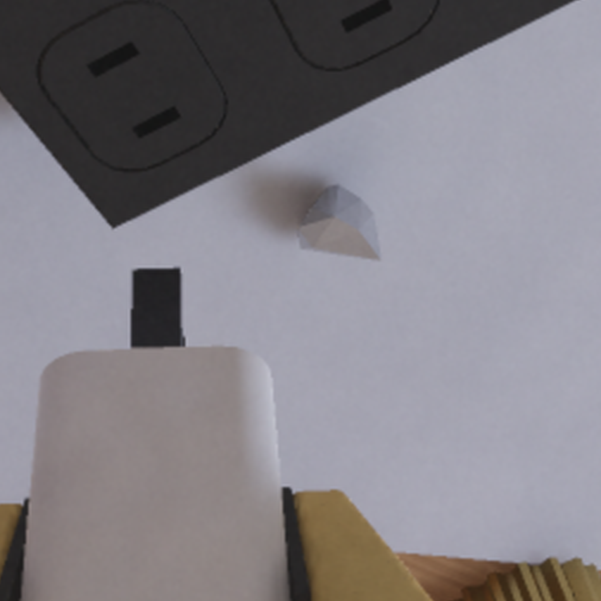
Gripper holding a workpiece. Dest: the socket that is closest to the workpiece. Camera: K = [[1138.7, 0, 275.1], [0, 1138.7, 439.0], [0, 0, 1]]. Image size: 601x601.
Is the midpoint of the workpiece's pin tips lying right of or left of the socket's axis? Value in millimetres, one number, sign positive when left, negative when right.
3
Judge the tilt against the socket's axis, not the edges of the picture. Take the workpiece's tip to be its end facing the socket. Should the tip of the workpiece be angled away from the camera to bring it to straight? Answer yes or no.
no
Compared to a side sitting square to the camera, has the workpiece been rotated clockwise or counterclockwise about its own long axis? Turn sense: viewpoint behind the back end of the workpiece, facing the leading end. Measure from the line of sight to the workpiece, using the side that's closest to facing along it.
Counterclockwise
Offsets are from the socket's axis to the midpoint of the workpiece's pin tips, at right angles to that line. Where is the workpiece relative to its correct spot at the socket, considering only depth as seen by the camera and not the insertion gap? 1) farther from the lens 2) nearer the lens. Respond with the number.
1
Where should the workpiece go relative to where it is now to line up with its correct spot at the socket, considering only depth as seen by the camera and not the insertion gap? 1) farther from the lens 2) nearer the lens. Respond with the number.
2
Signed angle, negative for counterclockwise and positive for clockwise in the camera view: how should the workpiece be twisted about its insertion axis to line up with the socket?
-25°
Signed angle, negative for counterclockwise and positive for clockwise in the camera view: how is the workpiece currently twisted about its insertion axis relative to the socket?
25°
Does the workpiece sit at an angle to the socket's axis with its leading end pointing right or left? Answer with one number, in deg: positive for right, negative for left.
8
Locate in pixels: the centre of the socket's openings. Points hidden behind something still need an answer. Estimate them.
(135, 92)
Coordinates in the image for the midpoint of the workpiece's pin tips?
(159, 305)
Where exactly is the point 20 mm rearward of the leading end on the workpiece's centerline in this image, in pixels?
(160, 419)
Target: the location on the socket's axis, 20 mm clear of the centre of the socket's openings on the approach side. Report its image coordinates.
(157, 186)
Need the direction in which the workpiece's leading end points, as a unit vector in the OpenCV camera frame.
[-0.07, -0.78, 0.62]
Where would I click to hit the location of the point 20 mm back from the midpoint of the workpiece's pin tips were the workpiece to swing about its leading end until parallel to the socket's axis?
(184, 422)
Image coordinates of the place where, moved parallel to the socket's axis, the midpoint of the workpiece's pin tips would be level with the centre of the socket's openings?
(127, 154)
